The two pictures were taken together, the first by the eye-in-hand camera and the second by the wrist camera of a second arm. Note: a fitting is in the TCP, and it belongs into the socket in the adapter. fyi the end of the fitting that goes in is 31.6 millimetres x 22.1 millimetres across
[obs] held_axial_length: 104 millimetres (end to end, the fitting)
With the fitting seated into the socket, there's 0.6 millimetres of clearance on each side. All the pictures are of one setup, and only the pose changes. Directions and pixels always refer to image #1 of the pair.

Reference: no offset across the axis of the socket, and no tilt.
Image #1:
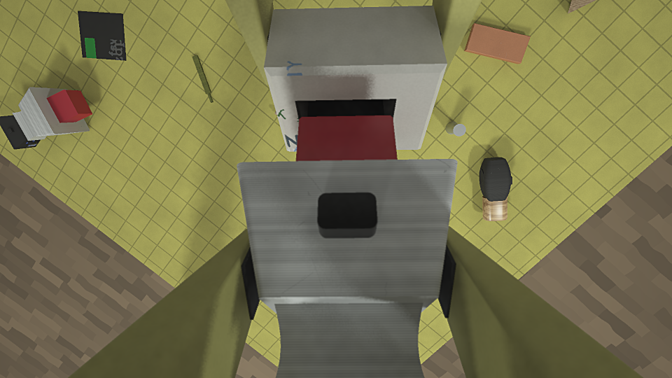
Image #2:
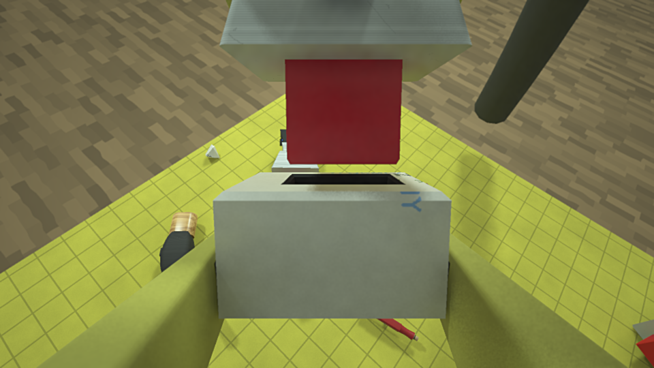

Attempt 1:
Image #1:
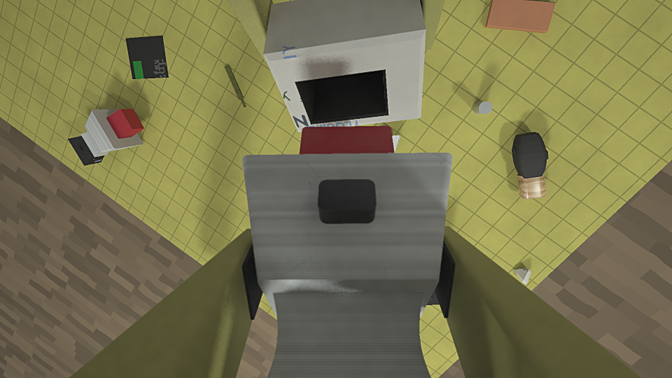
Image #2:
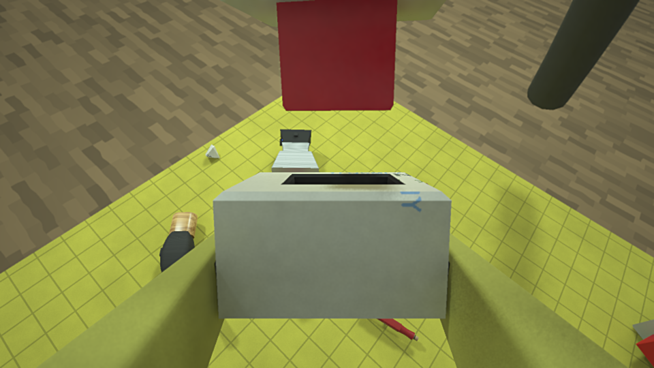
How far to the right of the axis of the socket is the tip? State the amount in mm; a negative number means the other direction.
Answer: 1
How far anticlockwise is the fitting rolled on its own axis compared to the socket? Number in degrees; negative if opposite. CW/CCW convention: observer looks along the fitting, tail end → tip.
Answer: -8
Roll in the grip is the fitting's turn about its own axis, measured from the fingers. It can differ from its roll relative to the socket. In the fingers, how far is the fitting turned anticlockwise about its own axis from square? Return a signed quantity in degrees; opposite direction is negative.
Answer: 0
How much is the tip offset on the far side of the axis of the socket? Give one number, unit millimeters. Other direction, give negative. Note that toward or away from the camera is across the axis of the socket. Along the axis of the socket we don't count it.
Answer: 3
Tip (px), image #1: (346, 147)
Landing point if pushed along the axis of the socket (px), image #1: (346, 104)

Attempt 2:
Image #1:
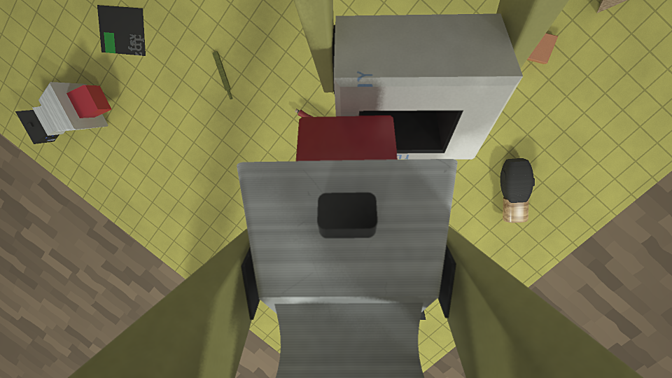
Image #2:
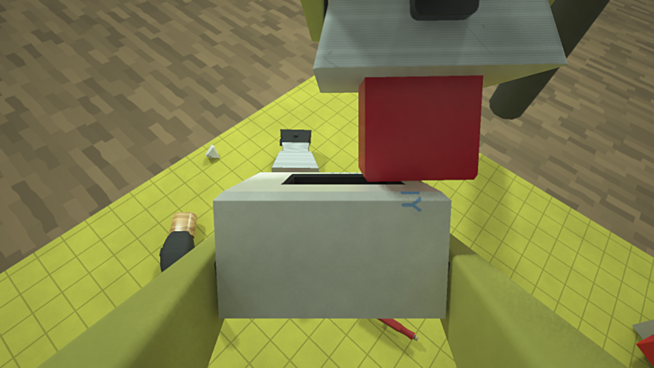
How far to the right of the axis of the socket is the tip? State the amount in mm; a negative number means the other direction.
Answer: -22
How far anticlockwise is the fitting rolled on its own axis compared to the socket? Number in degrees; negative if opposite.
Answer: 0
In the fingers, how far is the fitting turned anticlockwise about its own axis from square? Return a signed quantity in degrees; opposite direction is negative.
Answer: 0
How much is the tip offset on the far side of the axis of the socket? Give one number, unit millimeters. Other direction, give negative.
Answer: -3
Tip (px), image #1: (346, 135)
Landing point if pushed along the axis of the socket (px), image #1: (346, 133)

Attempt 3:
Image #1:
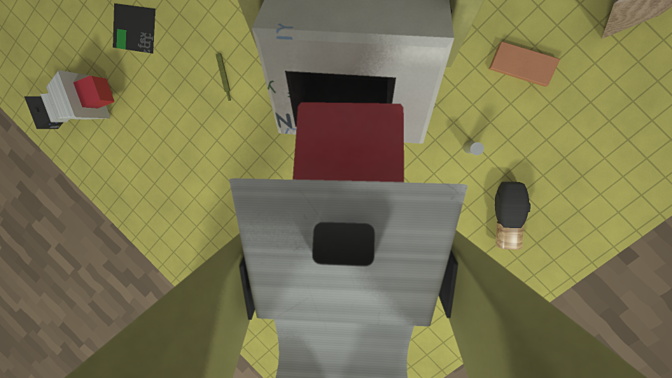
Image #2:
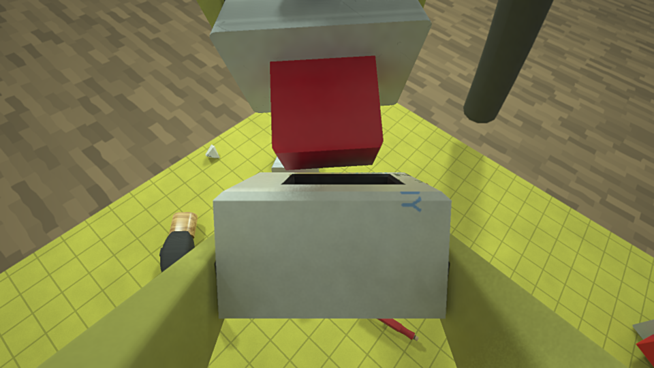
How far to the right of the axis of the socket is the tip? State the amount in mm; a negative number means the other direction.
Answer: 4
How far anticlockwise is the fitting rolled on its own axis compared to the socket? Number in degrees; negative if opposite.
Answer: 0
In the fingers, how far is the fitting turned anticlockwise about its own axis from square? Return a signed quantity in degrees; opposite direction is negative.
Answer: 1
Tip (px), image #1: (351, 118)
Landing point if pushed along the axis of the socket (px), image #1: (352, 105)

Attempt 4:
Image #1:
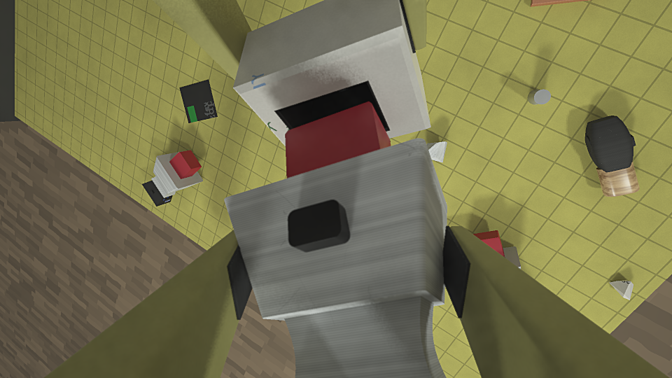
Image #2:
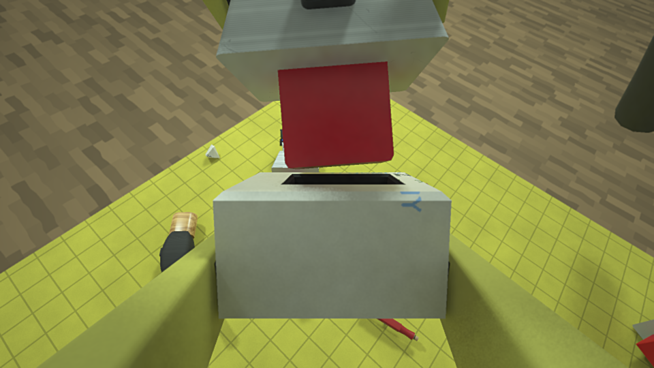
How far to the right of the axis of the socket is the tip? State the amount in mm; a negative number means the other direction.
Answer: 2
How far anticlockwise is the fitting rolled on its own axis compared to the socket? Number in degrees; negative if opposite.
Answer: 0
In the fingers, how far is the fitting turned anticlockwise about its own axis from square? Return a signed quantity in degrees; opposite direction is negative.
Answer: 21
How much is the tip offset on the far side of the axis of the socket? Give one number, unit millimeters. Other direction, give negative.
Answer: 2
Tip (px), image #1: (338, 132)
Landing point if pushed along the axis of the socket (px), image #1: (338, 124)
